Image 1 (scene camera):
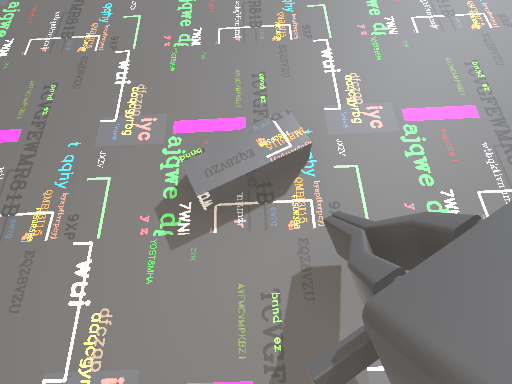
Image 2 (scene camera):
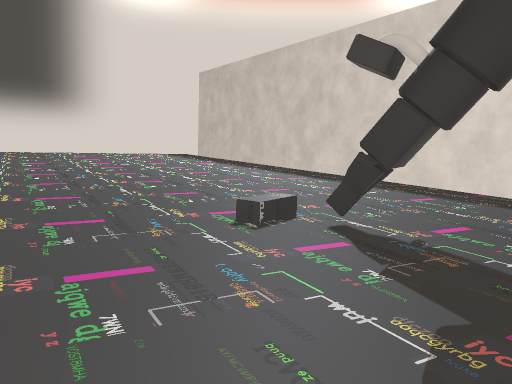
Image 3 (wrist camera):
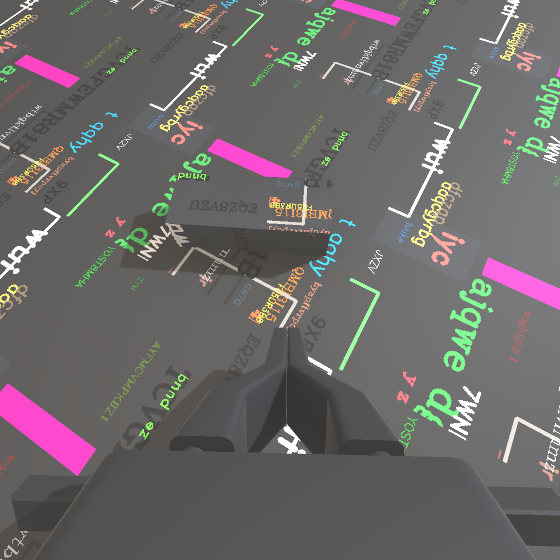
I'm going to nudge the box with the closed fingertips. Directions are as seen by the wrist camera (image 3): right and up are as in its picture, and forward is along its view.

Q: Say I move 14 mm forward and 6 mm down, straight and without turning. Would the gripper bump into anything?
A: Yes
